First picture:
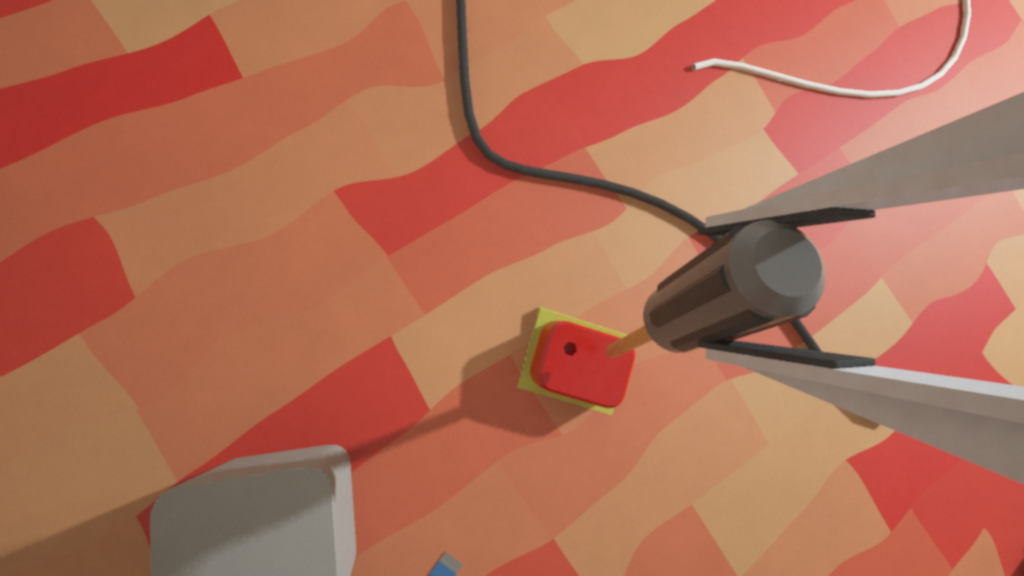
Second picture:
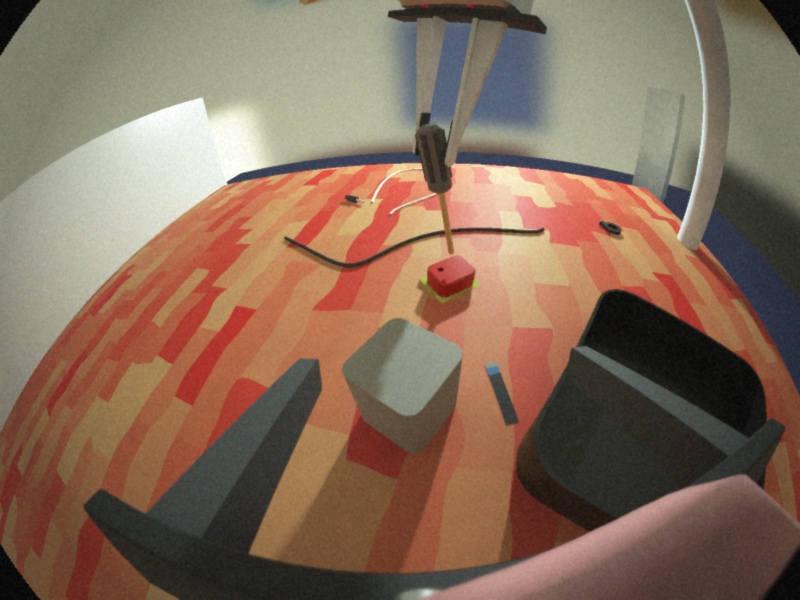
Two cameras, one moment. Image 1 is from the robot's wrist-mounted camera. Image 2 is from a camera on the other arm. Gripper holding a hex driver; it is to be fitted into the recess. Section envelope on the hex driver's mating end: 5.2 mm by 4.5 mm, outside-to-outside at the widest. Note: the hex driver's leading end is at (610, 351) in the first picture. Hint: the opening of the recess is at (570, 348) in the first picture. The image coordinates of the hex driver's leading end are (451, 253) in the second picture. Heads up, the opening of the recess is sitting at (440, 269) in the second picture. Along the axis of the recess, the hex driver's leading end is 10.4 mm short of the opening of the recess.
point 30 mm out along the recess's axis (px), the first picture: (595, 354)
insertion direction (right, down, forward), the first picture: [-0.17, 0.06, 0.98]
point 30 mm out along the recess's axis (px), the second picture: (443, 241)
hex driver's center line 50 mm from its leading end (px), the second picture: (442, 200)
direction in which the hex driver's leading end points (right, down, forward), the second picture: [0.23, 0.72, 0.66]
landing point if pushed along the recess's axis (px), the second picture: (450, 262)
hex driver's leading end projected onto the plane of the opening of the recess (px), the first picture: (601, 350)
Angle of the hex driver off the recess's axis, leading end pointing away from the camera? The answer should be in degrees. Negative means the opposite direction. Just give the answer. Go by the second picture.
-3
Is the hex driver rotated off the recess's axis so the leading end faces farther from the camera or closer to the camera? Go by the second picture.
closer
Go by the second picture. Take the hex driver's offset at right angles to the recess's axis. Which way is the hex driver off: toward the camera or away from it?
Away from the camera, 11 mm.
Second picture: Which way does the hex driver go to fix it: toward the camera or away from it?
Toward the camera, 11 mm.
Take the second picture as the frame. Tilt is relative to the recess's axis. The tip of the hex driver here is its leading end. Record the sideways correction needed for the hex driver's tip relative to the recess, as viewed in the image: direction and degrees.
Left, 12°
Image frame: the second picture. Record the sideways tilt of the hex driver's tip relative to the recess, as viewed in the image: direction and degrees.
Right, 12°
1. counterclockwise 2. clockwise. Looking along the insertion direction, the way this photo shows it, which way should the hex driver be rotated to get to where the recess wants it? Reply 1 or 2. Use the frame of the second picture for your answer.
2
